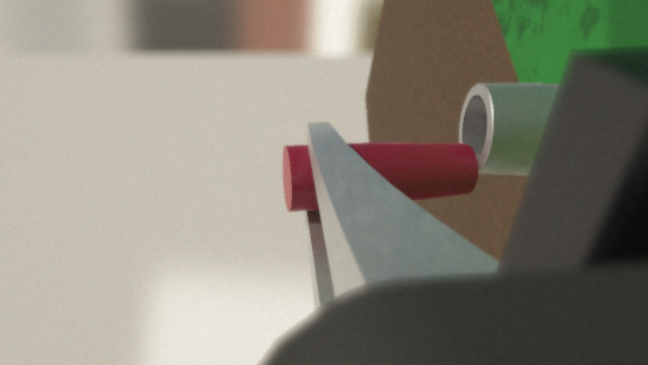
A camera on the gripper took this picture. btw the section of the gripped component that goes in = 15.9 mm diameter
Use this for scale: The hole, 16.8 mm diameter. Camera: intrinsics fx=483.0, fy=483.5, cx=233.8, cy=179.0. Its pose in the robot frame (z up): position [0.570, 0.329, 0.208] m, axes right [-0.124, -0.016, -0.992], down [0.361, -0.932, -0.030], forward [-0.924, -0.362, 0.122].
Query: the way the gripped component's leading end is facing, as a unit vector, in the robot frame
[-0.16, 0.03, -0.99]
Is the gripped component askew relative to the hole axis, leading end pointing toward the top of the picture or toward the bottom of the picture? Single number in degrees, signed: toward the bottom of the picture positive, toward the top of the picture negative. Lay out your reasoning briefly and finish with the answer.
Leading end at [464, 168]
30 mm back along its center line: [347, 175]
If it were straight, that would be at [344, 165]
The difference has a component of 8.9 px toward the bottom of the picture
At about 3.88 px/mm, that's 8.9 / 3.88 = 2.3 mm
Its back end leans asin(2.3 / 30) = 4° that way, so its leading end points toward the top of the picture
=> -4
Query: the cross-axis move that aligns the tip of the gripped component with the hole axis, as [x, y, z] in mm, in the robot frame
[-1.9, 9.9, 0.0]
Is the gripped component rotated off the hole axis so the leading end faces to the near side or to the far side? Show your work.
If it were straight, the gripped component would be seen about 72° from end-on
It's seen about 64° from end-on
Its back end leans 72 - 64 = 8° to the near side, so its leading end points to the far side
=> far side
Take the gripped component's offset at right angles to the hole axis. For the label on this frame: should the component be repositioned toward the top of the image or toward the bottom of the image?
Top
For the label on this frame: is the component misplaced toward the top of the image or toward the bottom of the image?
Bottom
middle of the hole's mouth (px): [473, 128]
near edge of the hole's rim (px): [486, 127]
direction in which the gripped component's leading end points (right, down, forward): [1.00, -0.06, 0.02]
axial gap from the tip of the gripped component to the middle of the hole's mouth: 1.2 mm
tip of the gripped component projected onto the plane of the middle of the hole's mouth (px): [469, 168]
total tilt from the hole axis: 9°
